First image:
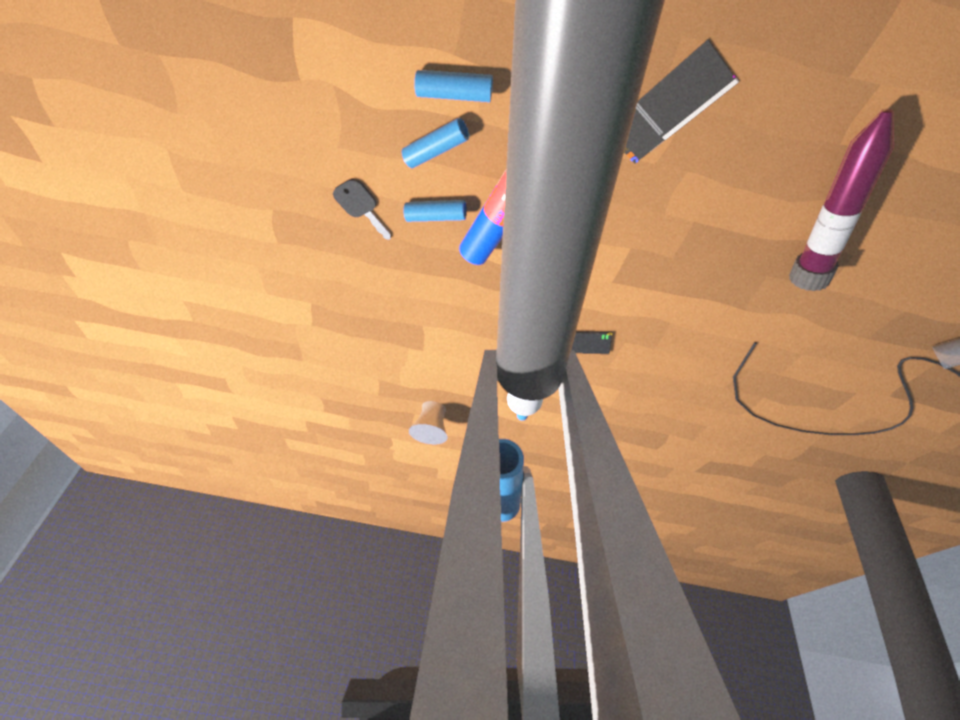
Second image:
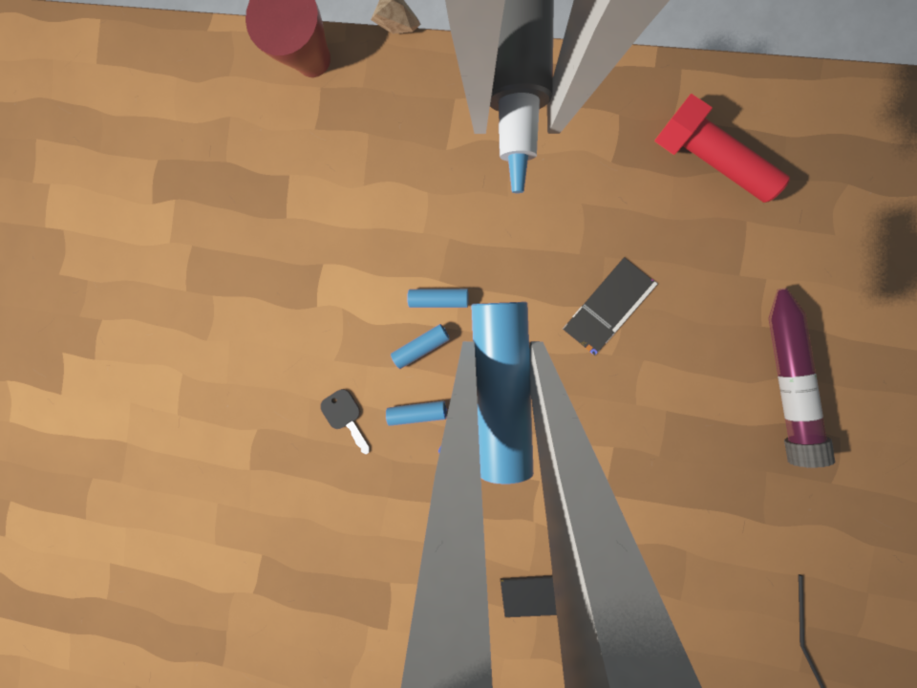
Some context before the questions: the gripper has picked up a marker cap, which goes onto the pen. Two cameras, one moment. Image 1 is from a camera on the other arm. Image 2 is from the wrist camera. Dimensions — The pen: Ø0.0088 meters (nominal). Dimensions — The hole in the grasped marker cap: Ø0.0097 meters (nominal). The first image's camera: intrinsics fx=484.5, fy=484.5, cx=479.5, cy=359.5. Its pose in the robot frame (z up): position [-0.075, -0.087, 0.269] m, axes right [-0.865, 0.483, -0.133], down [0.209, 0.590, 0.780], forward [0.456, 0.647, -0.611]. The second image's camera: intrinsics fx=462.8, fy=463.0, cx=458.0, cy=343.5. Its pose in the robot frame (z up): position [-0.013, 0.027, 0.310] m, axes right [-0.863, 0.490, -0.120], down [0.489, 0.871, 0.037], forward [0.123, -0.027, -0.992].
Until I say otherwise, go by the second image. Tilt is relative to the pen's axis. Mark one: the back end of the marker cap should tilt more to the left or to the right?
left
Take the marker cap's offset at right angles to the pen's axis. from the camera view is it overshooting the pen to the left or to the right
to the left
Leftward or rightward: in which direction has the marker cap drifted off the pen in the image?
Leftward
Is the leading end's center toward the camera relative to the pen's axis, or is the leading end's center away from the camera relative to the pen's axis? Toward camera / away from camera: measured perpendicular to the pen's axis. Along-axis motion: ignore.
Toward
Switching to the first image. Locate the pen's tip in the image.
(522, 415)
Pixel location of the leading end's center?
(502, 458)
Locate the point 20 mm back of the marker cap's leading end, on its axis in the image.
(502, 483)
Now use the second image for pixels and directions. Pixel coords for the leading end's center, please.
(499, 302)
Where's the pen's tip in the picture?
(517, 192)
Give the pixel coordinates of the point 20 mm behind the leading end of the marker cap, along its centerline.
(503, 391)
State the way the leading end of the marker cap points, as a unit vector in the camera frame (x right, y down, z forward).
[-0.05, -0.99, -0.09]
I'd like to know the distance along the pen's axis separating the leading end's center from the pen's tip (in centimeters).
2.41
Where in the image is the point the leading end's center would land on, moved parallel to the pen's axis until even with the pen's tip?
(500, 191)
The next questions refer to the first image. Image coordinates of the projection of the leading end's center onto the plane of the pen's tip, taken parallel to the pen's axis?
(506, 417)
